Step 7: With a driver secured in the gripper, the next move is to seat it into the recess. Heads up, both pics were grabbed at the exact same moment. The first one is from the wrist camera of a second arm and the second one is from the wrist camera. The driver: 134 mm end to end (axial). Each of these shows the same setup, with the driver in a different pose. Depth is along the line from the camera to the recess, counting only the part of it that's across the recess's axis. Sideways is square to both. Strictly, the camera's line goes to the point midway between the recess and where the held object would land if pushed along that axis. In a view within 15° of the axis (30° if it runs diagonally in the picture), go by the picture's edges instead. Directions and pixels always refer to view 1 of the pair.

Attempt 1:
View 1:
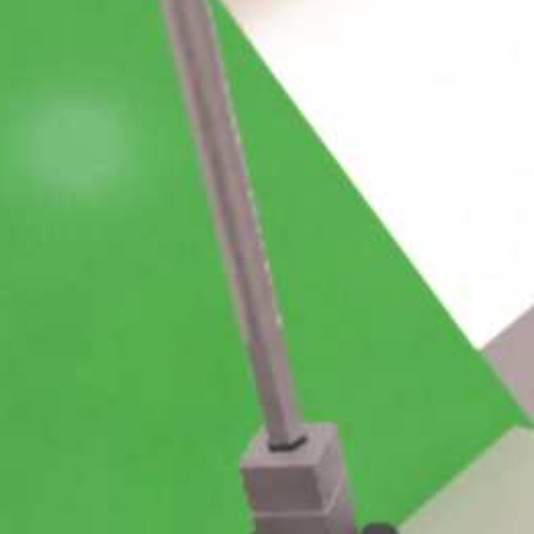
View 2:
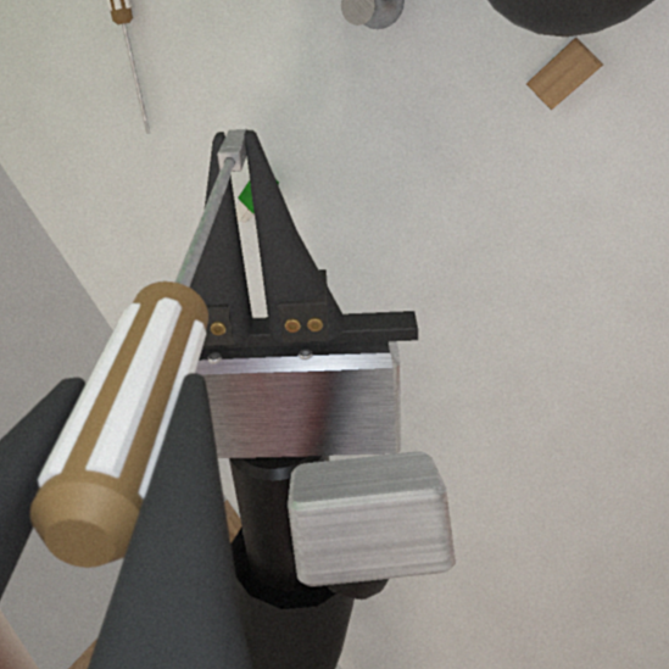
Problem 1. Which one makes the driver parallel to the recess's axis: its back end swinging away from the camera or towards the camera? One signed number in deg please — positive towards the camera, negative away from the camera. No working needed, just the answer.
0
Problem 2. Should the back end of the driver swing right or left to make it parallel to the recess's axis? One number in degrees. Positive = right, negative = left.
0
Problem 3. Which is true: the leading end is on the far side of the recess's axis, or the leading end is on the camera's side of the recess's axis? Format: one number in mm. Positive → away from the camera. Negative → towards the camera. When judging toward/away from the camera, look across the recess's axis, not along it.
0.0
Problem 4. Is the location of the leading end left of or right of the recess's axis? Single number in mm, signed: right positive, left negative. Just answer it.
0.0
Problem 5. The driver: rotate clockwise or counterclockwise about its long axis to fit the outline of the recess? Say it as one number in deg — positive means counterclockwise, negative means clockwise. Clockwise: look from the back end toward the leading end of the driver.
0
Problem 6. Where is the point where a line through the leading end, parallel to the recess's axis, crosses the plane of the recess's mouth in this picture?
(287, 441)

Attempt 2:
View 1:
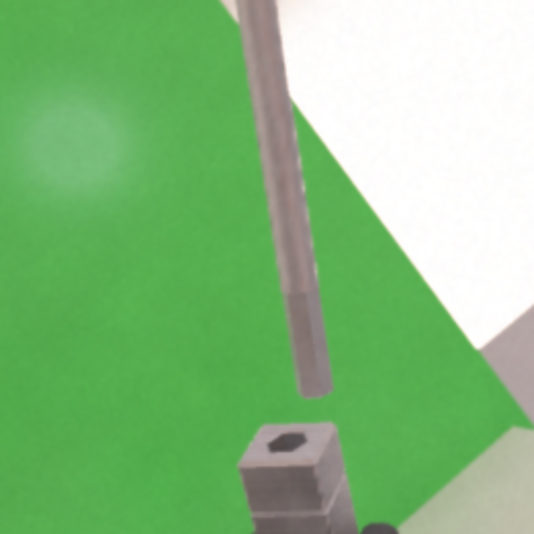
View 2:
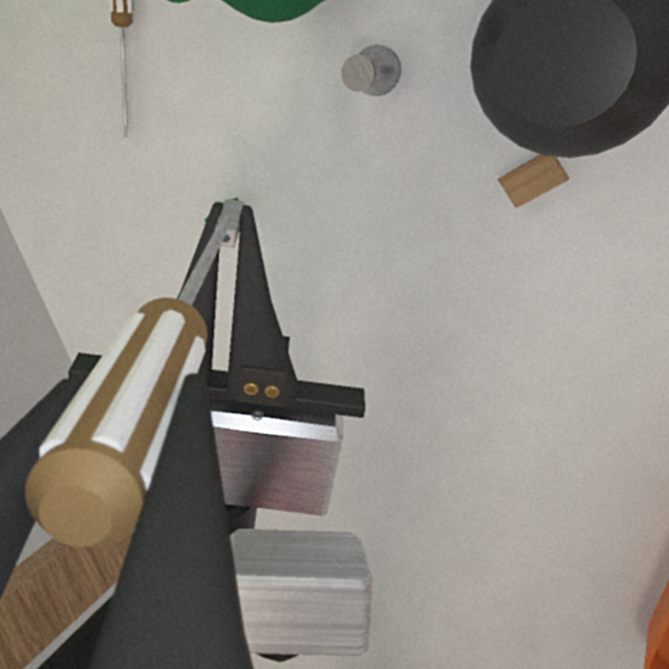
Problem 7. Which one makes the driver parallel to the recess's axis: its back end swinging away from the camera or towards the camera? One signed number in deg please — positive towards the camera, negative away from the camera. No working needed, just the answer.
+9
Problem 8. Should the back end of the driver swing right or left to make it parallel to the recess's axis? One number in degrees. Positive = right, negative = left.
-3
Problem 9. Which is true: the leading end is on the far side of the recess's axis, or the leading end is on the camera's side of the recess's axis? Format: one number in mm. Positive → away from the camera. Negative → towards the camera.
+6.6
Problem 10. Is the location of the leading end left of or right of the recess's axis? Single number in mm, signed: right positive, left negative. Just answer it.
+3.3
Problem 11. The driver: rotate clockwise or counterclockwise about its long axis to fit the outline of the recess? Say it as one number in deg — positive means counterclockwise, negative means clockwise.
-6
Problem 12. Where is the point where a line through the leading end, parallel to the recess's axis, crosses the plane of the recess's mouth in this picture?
(316, 396)

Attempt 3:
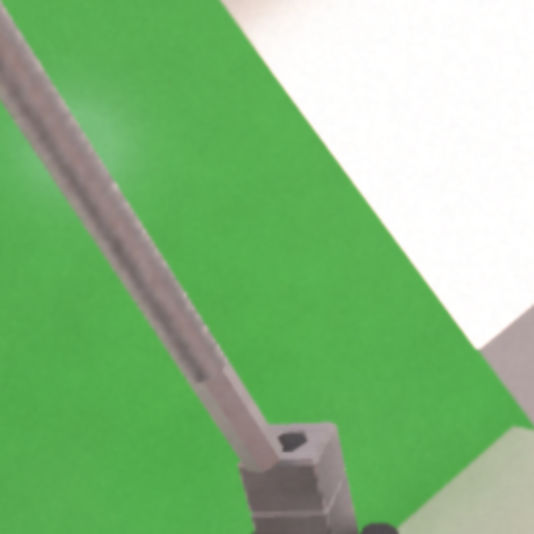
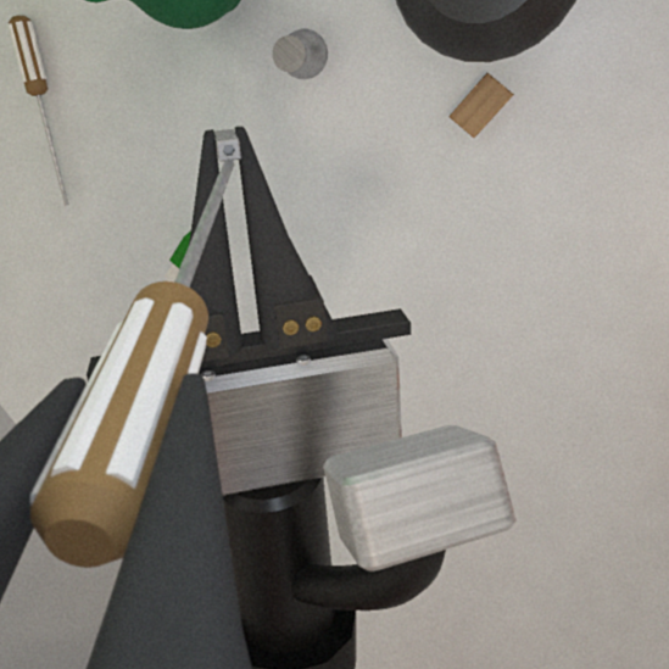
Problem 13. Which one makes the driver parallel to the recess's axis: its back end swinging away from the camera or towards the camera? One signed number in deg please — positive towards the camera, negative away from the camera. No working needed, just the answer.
-3
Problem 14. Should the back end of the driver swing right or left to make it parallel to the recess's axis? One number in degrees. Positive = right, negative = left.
+15
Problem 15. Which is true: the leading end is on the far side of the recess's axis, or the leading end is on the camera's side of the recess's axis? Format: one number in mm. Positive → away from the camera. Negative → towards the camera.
-3.3
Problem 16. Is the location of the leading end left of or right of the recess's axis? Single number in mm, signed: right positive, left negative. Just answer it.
-2.0
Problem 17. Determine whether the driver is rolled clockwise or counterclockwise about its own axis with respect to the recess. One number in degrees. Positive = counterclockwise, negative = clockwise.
-20
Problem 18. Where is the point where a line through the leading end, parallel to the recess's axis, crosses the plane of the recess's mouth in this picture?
(268, 466)

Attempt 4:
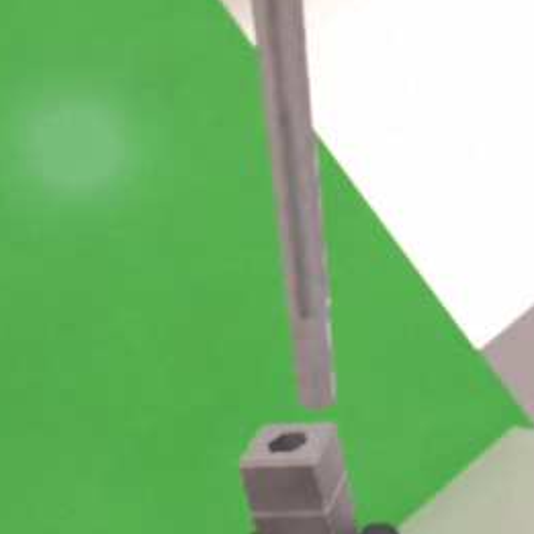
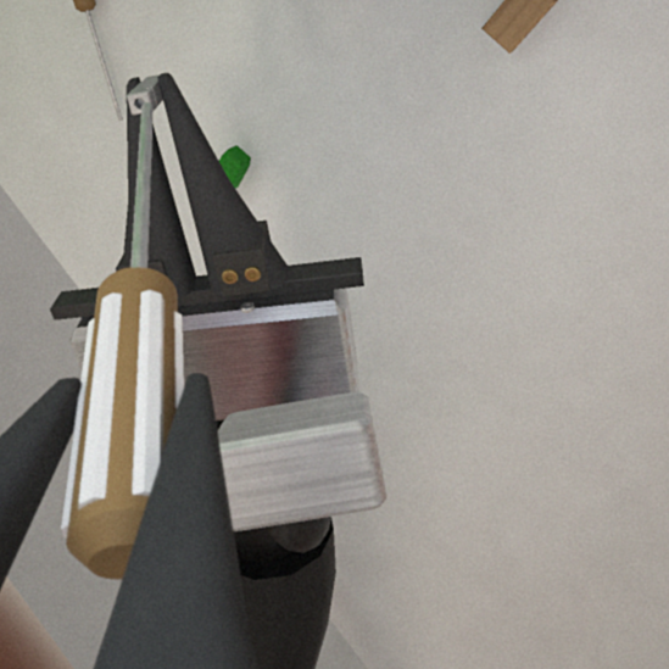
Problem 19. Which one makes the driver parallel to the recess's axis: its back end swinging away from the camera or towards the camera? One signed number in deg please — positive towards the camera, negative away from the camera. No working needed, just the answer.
-15
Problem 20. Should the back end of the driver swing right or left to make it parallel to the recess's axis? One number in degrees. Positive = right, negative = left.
-4
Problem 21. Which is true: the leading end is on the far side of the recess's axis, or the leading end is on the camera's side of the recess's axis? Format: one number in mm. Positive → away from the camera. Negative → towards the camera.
-1.5
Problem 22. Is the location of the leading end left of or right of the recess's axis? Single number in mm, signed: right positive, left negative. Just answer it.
+3.1
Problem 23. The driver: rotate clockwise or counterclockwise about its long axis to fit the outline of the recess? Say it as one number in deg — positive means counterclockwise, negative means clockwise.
+18
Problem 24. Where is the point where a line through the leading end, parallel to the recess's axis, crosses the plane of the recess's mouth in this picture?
(326, 440)

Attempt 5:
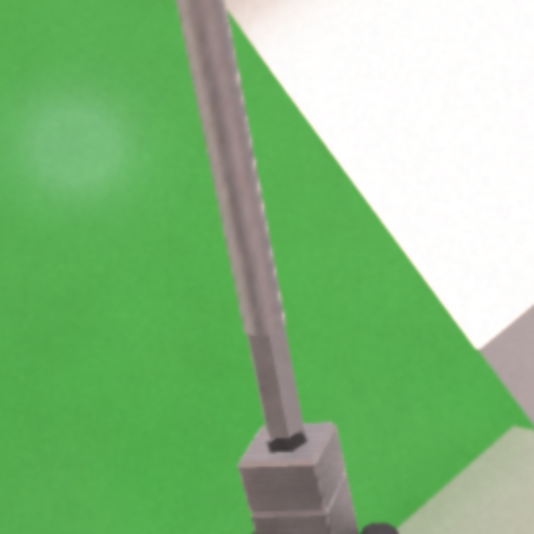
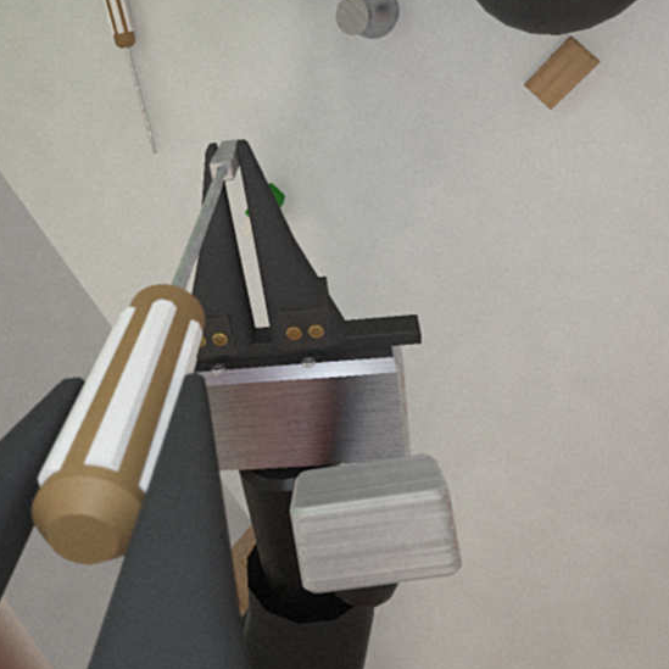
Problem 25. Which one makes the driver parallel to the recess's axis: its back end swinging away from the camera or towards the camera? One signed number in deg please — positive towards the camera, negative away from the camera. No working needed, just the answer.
-1
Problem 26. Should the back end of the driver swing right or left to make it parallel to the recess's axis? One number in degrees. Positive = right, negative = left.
-2
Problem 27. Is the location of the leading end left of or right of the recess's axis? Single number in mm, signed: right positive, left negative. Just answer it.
0.0
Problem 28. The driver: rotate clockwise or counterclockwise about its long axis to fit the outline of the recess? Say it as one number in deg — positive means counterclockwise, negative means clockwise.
-1
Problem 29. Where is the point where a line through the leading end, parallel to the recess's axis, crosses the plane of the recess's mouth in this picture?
(287, 441)
